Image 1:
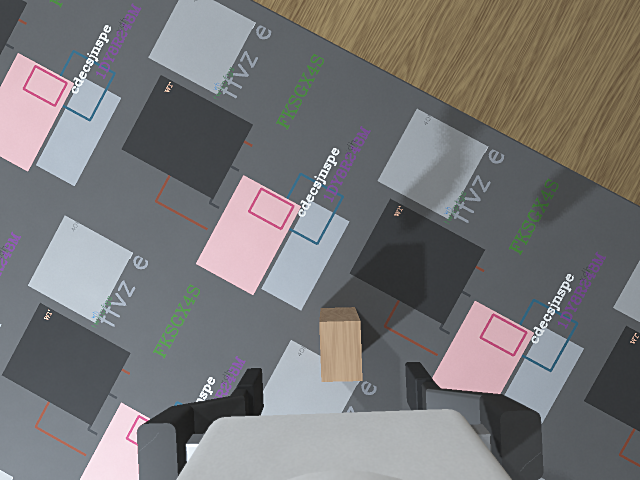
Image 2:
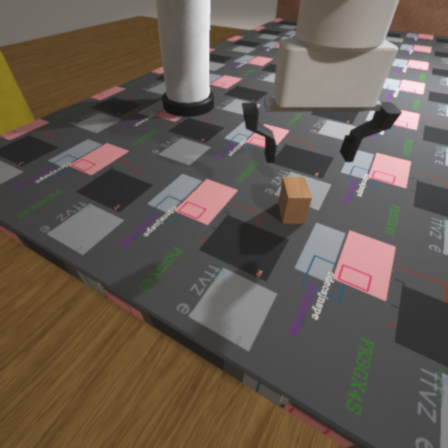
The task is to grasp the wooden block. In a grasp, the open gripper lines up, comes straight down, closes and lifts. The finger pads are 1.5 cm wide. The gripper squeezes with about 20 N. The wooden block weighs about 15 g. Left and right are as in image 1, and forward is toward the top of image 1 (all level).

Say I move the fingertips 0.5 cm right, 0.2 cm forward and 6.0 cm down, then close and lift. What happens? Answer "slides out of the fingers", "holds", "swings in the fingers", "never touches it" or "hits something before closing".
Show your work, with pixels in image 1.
Open fingertips: (290, 341) and (391, 337)
Their height above the table: 0.6 cm
Way in: clear.
The fingers overlap it by 2.9 cm from their tips.
Width at the pads: 2.2 cm
Once gripped, the pads press on it head-on.
Weight: about 15 g
Center of mass: (339, 341), 0.2 cm horizontally from the middle of where it's gripped
The pads can hold that.
Answer: holds

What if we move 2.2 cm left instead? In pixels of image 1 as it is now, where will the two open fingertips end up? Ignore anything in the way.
(215, 386) and (357, 381)

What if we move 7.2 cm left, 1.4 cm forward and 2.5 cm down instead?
(138, 339) and (257, 334)

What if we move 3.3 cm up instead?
(244, 431) and (429, 425)

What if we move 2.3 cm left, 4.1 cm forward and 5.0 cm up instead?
(151, 328) and (366, 319)

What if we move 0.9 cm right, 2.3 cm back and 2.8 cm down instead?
(290, 407) and (410, 402)

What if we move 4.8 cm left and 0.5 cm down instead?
(162, 382) and (298, 376)

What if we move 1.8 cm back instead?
(263, 427) and (405, 423)
